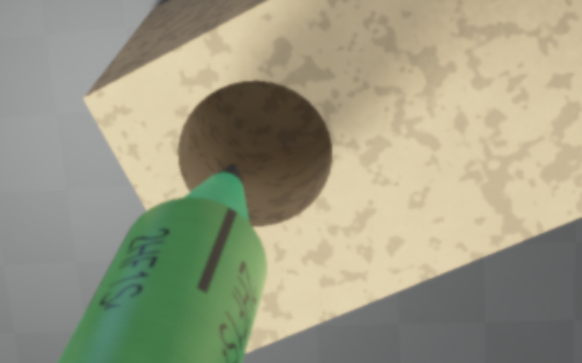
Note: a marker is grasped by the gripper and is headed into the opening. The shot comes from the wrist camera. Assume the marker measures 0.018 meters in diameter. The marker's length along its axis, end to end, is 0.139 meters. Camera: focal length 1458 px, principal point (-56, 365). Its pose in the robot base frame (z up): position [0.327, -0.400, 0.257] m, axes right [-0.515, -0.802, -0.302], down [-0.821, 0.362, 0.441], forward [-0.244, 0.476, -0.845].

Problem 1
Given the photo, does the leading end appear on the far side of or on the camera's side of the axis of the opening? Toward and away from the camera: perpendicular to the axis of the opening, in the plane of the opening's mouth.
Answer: Far side
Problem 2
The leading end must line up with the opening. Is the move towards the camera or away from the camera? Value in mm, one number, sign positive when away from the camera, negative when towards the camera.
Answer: -3
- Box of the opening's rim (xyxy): [178, 80, 332, 226]
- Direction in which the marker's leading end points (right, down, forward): [0.30, -0.44, 0.84]
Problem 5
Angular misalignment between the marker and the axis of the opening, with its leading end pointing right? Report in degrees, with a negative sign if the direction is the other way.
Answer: 0.0
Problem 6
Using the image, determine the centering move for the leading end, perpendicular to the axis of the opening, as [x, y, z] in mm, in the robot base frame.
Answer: [0.3, -3.4, 0.0]
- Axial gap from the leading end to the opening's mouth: 1 mm
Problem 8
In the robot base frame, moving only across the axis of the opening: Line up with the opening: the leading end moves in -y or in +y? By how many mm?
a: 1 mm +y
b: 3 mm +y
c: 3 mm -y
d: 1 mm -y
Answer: c
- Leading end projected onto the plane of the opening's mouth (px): (233, 167)
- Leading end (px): (232, 169)
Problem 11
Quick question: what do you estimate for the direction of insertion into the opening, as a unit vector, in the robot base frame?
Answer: [0.00, 0.00, -1.00]
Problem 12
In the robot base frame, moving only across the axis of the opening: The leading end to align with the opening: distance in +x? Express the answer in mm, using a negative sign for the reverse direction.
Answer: 0
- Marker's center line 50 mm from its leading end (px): (173, 313)
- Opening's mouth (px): (253, 155)
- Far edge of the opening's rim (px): (227, 221)
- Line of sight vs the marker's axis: 20.4°
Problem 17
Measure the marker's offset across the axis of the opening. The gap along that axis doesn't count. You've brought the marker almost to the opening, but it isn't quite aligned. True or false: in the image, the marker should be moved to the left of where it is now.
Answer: False
